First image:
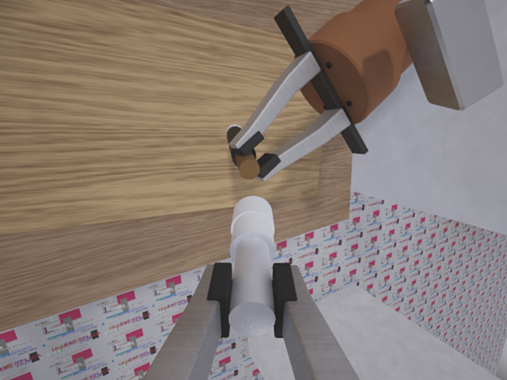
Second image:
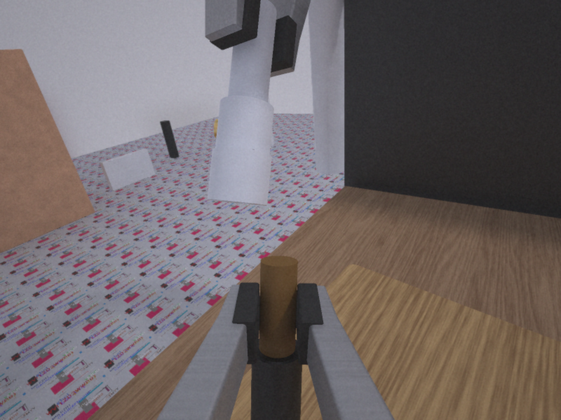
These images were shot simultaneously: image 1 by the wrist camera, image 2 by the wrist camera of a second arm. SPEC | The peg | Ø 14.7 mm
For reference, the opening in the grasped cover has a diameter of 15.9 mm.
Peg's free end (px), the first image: (249, 169)
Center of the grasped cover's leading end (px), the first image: (252, 213)
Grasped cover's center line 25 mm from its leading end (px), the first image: (252, 233)
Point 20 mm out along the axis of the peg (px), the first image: (253, 179)
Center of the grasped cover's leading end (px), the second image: (237, 202)
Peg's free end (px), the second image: (279, 260)
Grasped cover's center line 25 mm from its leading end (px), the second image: (243, 145)
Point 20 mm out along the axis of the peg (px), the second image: (280, 210)
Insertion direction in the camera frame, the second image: [-0.02, 0.99, 0.11]
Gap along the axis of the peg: 21.1 mm
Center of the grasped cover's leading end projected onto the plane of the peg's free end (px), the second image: (237, 250)
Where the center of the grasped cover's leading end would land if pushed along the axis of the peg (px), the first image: (248, 200)
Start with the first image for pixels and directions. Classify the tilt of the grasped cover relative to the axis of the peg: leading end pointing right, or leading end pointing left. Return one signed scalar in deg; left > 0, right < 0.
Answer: -8
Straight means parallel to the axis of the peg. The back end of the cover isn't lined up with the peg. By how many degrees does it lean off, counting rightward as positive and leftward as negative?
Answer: -8°
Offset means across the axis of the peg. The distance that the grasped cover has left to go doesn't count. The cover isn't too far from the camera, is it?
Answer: Yes, it is.
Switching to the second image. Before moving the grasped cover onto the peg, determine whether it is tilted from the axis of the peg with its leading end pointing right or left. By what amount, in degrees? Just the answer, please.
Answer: Left, 5°
